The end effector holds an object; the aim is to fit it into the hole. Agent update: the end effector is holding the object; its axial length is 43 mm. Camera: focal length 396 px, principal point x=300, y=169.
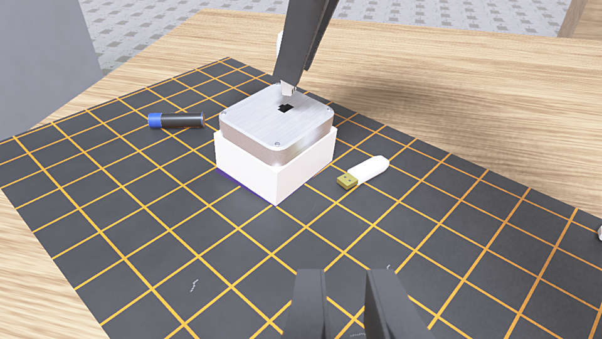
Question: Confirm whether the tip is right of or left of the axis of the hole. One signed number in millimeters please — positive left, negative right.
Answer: -1.9
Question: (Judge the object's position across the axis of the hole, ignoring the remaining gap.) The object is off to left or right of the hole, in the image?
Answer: Right
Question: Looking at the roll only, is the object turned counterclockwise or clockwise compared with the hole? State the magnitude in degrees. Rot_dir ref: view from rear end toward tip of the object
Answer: Hard to tell from this view: probably between 12° counterclockwise and 40° counterclockwise. A closer look or another angle would help.
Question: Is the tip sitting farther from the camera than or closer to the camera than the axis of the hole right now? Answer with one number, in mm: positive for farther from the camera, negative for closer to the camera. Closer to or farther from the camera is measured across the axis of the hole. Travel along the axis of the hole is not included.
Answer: 3.0
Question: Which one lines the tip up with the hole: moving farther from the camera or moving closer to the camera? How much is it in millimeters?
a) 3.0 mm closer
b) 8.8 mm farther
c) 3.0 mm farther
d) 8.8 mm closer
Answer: a
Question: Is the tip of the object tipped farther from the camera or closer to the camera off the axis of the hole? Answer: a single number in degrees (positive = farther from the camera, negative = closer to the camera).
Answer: -4
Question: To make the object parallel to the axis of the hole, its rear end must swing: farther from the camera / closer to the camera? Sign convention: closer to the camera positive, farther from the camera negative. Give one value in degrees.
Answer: 4
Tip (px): x=289, y=92
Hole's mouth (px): x=285, y=108
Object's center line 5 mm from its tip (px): x=289, y=86
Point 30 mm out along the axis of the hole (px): x=287, y=72
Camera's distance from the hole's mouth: 30.3 cm
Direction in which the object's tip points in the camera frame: [0.00, 0.79, 0.62]
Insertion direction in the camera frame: [-0.07, 0.74, 0.66]
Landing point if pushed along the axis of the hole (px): x=288, y=106
